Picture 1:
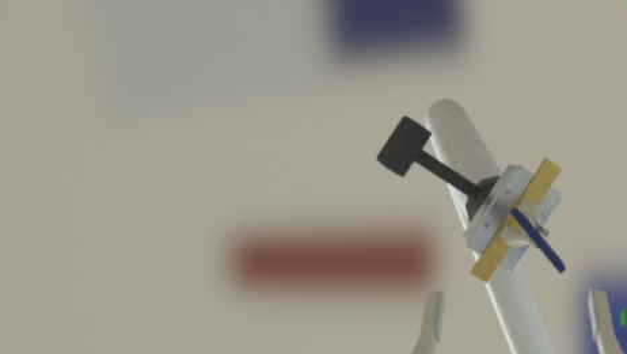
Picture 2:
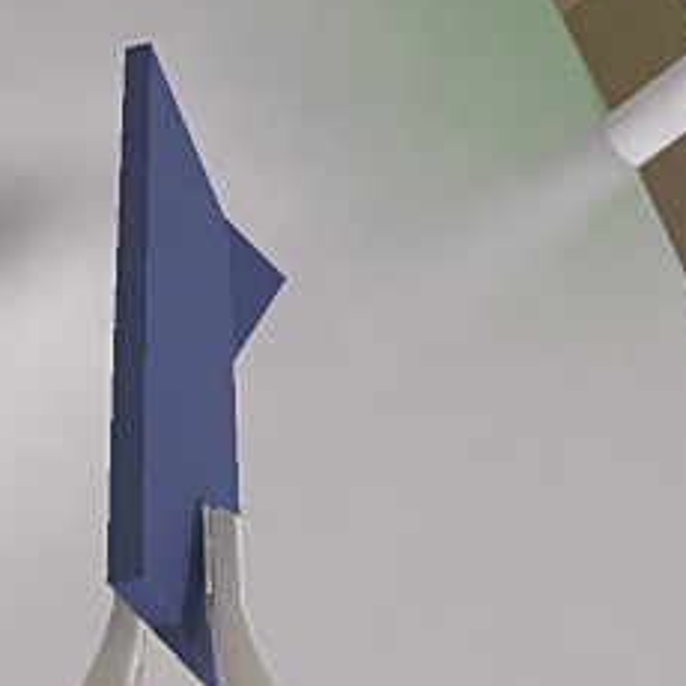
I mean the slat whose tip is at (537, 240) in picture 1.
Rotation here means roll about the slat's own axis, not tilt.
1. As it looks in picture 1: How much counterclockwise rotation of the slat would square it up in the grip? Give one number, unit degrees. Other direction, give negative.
17
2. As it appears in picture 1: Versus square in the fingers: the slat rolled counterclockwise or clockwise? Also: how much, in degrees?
17° clockwise
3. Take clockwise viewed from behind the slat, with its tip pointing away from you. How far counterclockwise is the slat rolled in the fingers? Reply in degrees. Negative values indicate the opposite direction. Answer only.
17
